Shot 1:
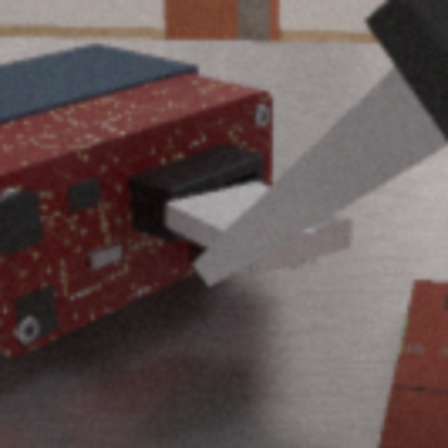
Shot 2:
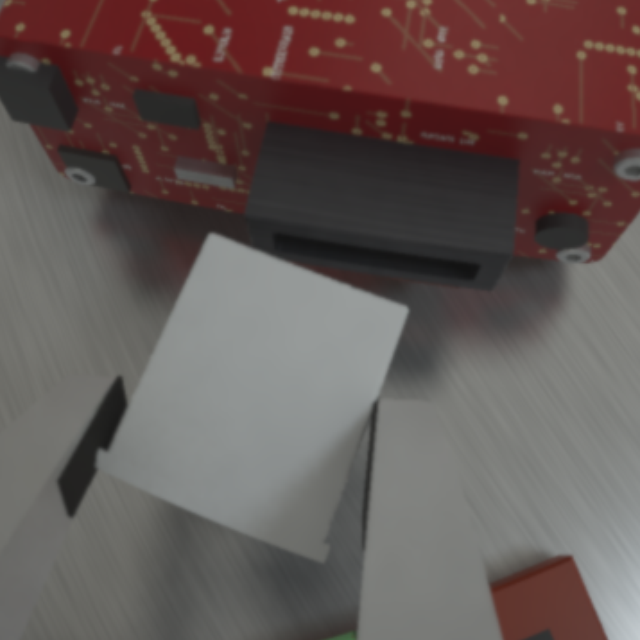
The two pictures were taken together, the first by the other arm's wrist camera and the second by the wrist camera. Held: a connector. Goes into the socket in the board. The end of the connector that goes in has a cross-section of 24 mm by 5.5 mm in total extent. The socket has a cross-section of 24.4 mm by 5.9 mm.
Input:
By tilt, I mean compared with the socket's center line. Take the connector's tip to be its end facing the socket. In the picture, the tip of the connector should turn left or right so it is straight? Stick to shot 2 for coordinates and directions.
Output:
left
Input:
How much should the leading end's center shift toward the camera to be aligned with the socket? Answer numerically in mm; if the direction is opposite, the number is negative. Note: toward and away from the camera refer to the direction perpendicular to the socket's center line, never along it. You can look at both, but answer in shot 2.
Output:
-1.4
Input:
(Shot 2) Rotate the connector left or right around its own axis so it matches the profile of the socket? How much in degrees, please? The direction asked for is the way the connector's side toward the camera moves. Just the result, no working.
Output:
Left, 2°
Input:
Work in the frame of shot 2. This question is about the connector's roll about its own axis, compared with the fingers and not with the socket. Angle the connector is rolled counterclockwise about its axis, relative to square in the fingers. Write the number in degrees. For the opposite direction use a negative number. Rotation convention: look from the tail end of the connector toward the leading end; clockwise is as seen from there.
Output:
-7
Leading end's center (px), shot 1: (213, 203)
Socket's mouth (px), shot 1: (221, 197)
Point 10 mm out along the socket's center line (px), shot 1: (256, 208)
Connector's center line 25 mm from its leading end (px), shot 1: (289, 240)
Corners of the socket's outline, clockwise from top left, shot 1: (182, 200), (256, 170), (257, 195), (183, 226)
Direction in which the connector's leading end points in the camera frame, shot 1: [-0.69, -0.38, 0.61]
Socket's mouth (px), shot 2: (375, 258)
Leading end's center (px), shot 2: (307, 277)
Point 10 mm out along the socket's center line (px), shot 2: (363, 338)
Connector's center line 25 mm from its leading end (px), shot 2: (223, 480)
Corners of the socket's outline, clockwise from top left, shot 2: (271, 231), (482, 264), (473, 281), (275, 251)
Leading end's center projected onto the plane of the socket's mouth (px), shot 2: (314, 243)
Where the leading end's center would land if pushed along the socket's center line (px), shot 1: (198, 199)
